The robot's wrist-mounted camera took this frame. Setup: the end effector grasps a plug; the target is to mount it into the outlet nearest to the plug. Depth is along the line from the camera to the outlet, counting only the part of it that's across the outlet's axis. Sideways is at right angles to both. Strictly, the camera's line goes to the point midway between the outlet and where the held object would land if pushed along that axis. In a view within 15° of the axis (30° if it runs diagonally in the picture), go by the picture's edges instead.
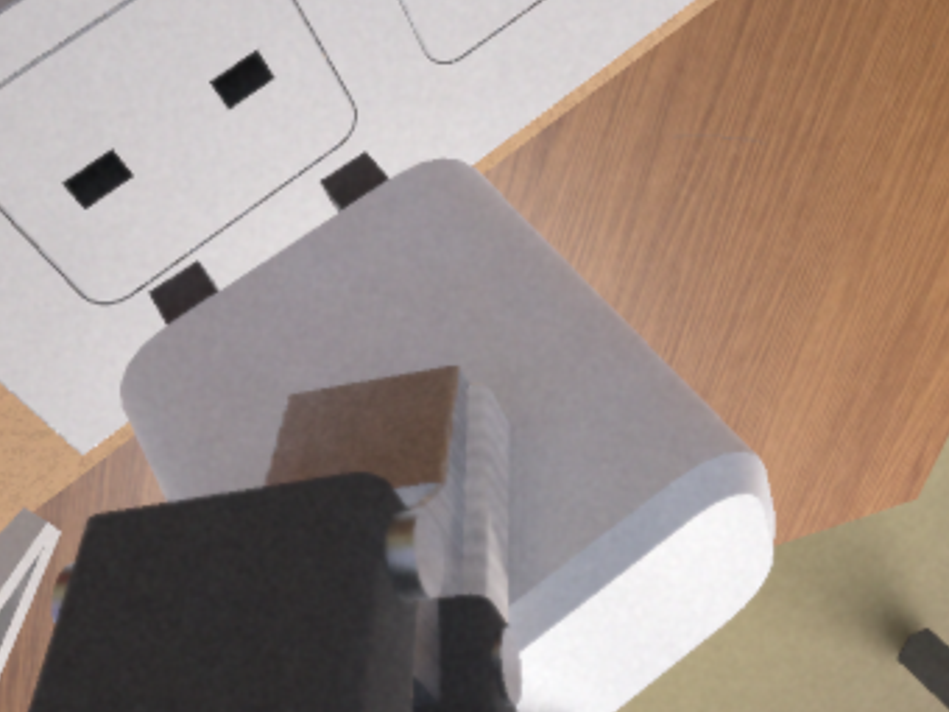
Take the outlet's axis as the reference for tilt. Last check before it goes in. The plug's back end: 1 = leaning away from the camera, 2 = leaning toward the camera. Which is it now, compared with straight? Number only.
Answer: 1
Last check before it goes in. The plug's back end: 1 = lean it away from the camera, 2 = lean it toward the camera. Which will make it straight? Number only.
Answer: 2
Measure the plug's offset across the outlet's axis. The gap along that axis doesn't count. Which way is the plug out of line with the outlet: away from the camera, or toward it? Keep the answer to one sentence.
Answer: It is out of line away from the camera.
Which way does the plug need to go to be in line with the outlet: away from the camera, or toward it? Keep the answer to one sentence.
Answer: It needs to go toward the camera.
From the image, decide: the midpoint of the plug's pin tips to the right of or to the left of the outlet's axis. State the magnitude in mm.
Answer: 1.1 mm right
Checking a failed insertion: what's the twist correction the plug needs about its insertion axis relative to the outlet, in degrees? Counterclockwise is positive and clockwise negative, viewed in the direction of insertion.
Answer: 2°
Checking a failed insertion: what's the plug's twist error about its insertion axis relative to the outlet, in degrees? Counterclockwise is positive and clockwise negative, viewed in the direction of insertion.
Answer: -2°
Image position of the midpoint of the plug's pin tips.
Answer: x=264, y=228
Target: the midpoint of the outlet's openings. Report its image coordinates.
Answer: x=171, y=129
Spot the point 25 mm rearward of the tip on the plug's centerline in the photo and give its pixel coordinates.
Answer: x=363, y=368
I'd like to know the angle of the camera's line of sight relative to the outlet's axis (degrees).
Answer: 32
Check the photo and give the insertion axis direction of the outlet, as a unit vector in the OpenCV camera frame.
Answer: [-0.55, -0.48, 0.69]
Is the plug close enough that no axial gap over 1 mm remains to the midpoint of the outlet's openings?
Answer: No
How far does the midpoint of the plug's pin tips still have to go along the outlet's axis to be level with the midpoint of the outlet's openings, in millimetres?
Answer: 26.9 mm
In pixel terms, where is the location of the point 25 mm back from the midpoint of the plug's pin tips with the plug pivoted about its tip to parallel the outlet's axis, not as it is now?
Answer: x=366, y=352
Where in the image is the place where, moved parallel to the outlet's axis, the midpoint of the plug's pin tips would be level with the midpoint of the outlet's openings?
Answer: x=181, y=127
